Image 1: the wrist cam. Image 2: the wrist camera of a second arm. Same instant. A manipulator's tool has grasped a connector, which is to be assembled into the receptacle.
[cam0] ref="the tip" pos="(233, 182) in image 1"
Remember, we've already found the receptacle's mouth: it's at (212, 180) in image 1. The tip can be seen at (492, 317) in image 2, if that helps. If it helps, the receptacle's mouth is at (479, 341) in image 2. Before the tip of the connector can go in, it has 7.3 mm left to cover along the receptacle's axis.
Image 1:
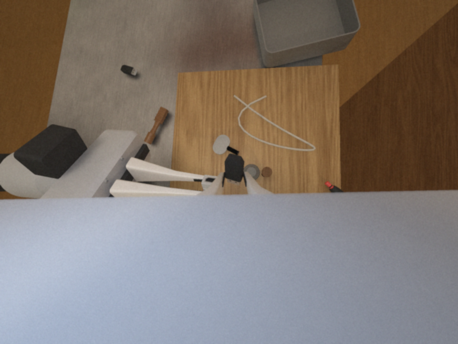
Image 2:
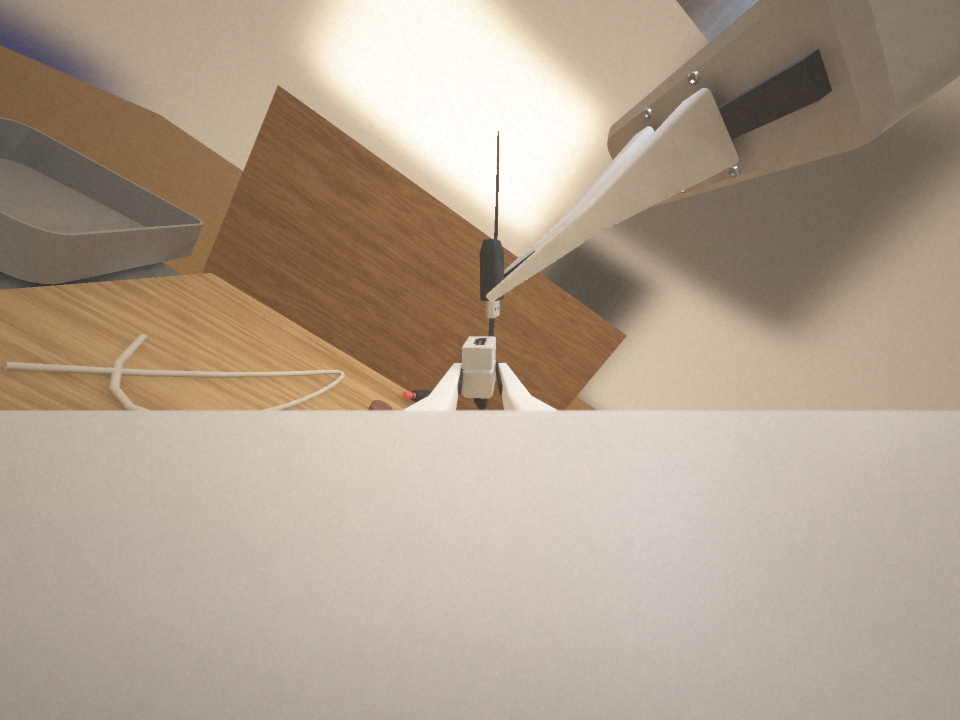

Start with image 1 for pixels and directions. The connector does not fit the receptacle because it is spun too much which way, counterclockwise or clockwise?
clockwise
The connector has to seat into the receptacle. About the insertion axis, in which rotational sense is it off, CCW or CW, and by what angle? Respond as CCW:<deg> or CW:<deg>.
CW:9
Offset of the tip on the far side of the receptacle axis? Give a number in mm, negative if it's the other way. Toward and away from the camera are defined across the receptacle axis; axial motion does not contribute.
-12
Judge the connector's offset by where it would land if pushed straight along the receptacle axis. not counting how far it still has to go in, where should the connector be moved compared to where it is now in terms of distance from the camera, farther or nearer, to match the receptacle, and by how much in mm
farther, 12 mm
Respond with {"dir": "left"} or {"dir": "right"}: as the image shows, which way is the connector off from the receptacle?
{"dir": "right"}
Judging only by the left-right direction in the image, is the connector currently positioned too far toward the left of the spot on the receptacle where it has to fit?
No
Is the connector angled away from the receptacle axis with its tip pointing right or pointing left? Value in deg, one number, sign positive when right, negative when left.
-2
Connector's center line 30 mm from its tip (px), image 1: (234, 163)
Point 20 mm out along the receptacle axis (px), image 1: (209, 168)
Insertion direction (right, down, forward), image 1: [0.04, 0.63, 0.77]
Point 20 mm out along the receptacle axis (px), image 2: (479, 297)
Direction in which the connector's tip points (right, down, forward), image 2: [0.01, 0.97, 0.24]
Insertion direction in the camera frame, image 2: [0.00, 0.96, 0.27]
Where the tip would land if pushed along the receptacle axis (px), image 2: (492, 330)
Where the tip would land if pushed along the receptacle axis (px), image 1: (234, 186)
